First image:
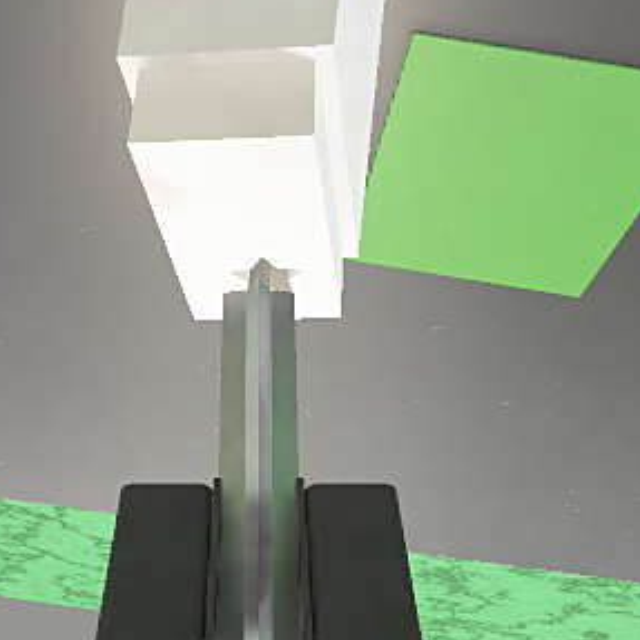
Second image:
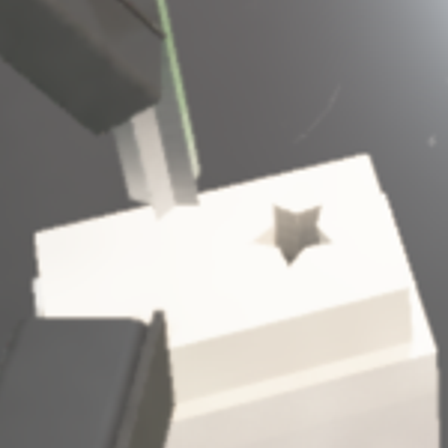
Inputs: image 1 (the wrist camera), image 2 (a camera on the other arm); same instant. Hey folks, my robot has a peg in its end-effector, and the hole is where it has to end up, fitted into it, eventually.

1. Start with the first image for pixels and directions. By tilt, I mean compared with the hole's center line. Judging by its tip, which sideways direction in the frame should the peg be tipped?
Right

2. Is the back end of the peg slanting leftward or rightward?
It slants rightward.

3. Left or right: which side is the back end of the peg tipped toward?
Right

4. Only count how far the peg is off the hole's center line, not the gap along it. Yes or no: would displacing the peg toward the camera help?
No

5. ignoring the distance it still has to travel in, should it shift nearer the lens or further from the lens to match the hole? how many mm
further from the lens, 18.1 mm

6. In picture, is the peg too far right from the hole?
No

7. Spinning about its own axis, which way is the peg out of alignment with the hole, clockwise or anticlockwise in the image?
It's out clockwise.

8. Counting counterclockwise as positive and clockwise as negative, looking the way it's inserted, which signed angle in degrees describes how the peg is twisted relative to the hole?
-8°
